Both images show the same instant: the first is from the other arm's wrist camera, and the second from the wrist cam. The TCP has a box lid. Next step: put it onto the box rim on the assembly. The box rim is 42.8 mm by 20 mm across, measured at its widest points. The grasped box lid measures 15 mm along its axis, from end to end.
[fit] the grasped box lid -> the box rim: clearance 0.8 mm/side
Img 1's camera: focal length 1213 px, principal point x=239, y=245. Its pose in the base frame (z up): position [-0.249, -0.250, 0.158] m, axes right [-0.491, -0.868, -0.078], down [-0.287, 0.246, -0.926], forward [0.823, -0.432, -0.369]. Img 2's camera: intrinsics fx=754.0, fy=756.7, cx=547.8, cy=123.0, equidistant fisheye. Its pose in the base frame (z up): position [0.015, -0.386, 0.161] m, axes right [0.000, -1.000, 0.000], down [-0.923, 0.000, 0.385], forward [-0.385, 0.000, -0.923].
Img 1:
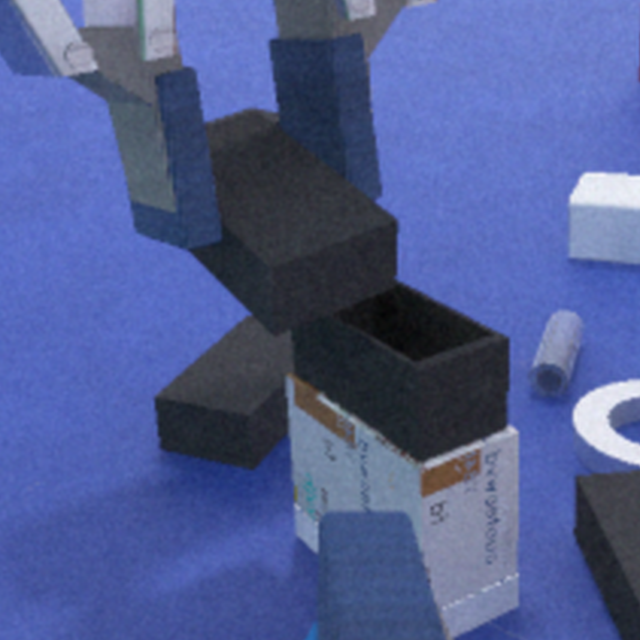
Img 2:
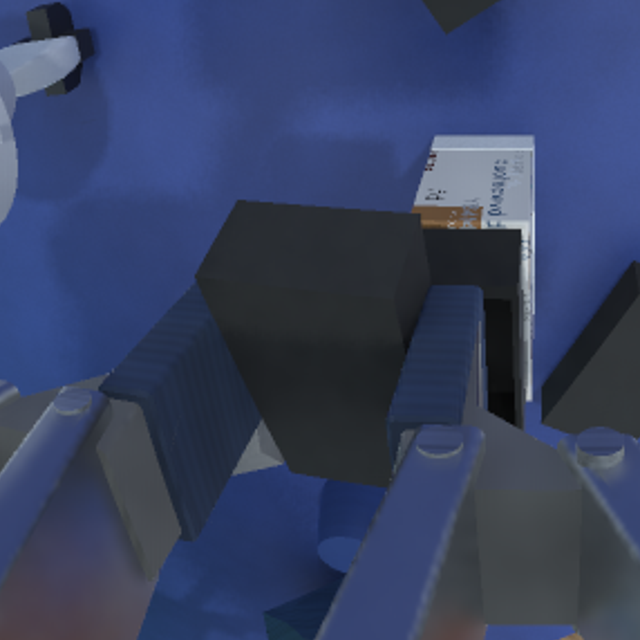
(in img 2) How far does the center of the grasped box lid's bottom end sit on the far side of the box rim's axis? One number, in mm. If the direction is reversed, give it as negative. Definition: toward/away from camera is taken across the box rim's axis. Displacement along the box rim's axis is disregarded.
-16
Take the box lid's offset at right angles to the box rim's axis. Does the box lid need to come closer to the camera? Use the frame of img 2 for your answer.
No.
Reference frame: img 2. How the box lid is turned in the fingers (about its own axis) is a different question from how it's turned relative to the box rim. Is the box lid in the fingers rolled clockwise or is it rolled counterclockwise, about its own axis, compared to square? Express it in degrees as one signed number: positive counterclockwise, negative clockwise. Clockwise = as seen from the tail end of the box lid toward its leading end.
0.5
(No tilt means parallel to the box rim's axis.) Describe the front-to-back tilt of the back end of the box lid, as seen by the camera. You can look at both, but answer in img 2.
Leaning away from the camera
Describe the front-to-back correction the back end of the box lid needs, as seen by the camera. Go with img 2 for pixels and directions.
Leaning toward the camera
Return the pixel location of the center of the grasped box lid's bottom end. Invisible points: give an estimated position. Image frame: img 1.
x=265, y=247
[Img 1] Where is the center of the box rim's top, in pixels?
x=392, y=312
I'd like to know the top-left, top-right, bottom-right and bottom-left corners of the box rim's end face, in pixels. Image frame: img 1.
x=288, y=290, x=370, y=265, x=509, y=337, x=419, y=369
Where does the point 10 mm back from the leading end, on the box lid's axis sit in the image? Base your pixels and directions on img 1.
x=263, y=204
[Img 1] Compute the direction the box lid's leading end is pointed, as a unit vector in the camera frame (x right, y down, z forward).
[0.04, 0.82, 0.57]
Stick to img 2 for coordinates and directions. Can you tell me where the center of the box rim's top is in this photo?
x=465, y=382
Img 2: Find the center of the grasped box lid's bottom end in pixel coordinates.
x=357, y=324
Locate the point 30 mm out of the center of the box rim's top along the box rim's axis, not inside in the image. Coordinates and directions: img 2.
x=448, y=511
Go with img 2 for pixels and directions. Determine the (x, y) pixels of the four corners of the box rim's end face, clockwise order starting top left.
x=398, y=284, x=518, y=286, x=523, y=461, x=422, y=458
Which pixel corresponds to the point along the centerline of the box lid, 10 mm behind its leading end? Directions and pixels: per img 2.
x=340, y=375
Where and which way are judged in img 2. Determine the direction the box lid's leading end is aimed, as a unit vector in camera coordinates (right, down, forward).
[0.08, -0.57, 0.82]
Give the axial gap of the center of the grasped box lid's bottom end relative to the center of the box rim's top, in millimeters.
11
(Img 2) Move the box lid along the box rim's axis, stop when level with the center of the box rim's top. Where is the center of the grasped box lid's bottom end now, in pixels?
x=370, y=285
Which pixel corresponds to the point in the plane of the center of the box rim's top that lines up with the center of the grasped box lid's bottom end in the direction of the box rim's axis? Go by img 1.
x=269, y=297
